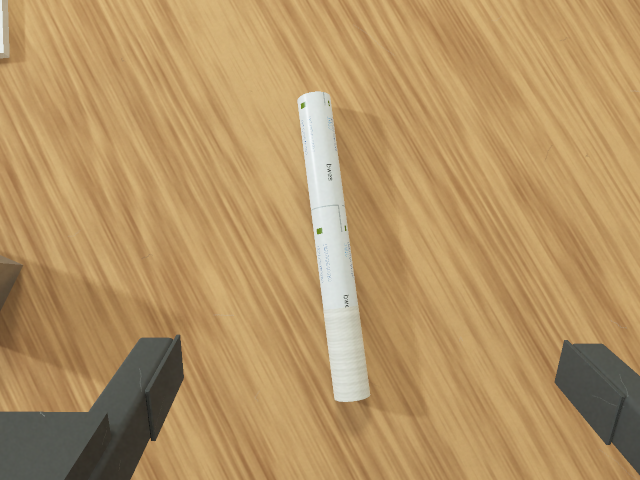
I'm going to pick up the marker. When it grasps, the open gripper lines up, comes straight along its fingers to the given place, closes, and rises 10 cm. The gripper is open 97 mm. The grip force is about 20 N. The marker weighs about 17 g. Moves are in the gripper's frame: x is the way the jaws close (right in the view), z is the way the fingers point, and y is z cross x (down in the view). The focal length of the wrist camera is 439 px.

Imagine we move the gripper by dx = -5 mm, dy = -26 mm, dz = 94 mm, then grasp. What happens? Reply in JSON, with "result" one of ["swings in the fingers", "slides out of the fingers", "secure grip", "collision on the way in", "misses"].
{"result": "misses"}

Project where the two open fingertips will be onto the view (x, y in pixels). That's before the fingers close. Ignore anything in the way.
[227, 183] and [447, 188]

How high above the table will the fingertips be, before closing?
21 mm

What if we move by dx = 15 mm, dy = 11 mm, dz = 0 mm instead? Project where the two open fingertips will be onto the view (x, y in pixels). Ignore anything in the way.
[243, 393] and [605, 397]

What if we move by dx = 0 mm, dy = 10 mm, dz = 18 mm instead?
[202, 351] and [521, 355]

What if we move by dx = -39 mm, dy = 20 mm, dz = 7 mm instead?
[54, 402] and [398, 406]

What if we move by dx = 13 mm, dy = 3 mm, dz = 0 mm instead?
[233, 366] and [604, 371]

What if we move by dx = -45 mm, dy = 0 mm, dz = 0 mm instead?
[2, 354] and [385, 359]

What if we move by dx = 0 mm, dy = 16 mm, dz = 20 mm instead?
[204, 363] and [514, 367]

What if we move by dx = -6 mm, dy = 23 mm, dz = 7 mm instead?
[174, 413] and [510, 416]

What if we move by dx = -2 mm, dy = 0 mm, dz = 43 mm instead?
[213, 285] and [489, 290]
